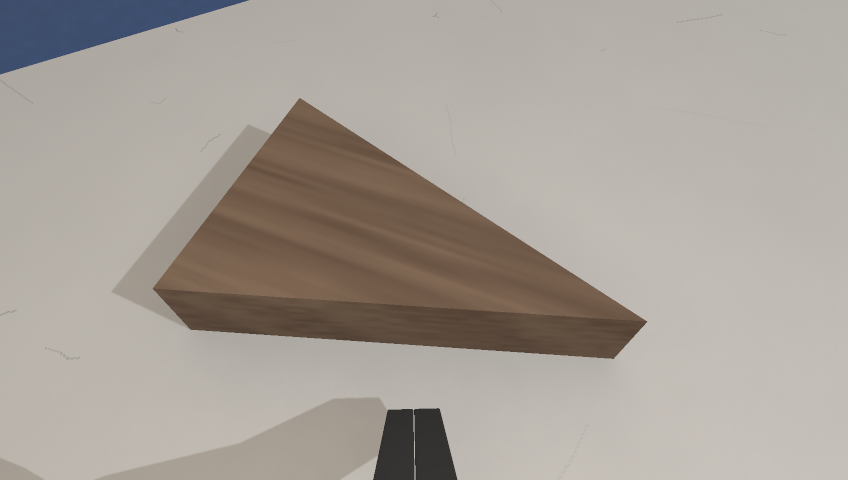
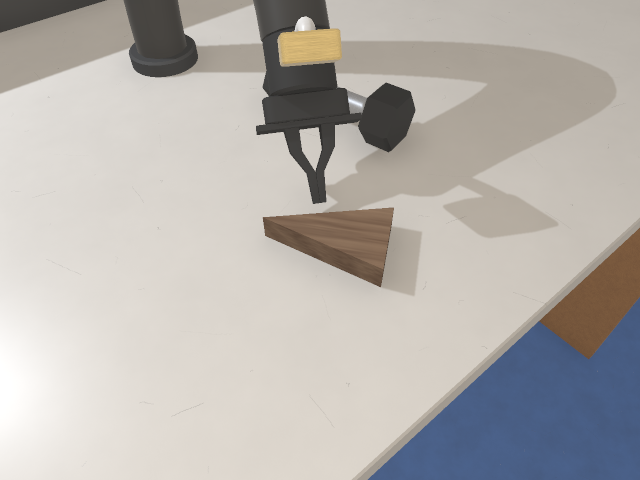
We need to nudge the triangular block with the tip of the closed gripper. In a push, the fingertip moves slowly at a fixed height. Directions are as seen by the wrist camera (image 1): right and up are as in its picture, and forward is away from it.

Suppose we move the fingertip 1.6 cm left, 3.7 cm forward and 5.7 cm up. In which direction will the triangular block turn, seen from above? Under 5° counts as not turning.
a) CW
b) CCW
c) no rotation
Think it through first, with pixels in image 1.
The push goes from (414, 428) to (364, 203).
In image 1, it goes mostly up.
The center of mass is at (362, 248).
The push's line passes right of the center of mass.
Pushing up, right of the center of mass, turns it counterclockwise.
Answer: b
